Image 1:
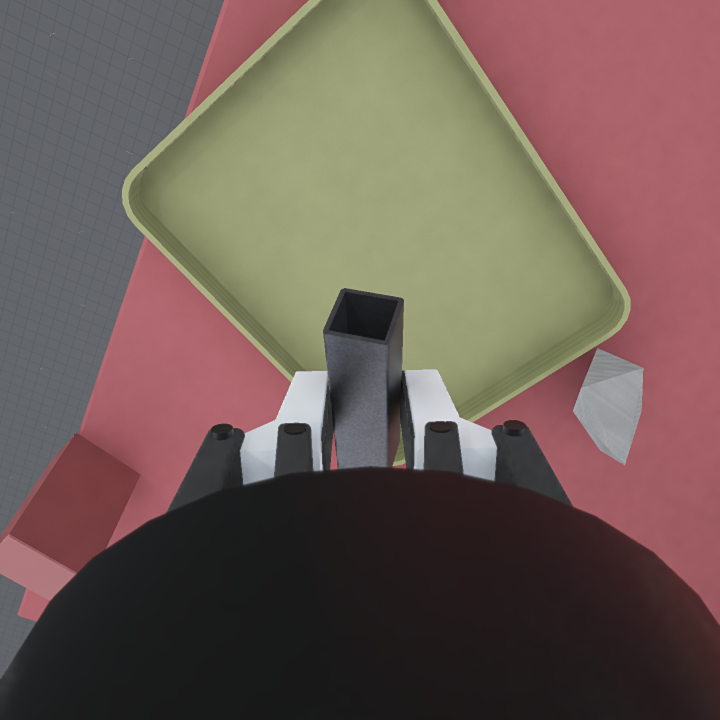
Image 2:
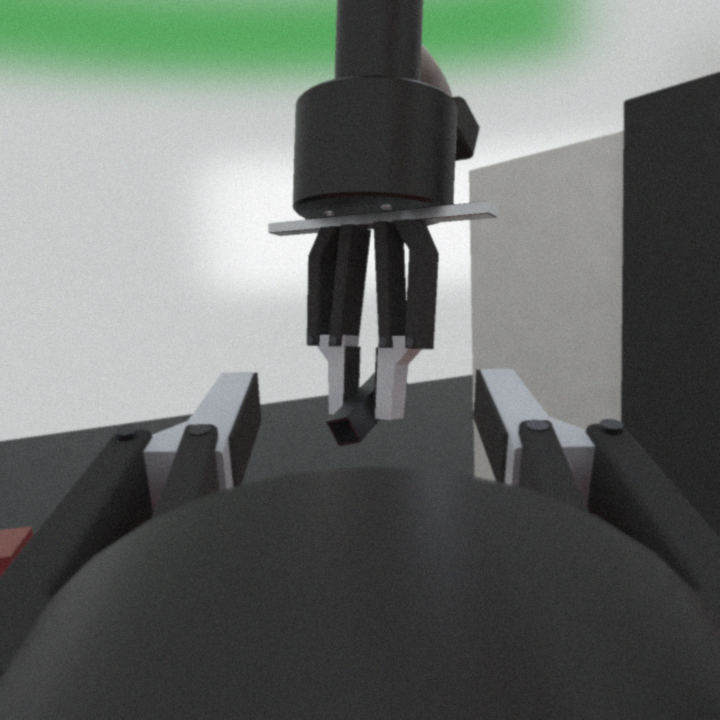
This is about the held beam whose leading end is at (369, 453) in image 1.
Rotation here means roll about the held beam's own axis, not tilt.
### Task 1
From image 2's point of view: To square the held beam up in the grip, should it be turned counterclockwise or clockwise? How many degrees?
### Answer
Clockwise, 16°
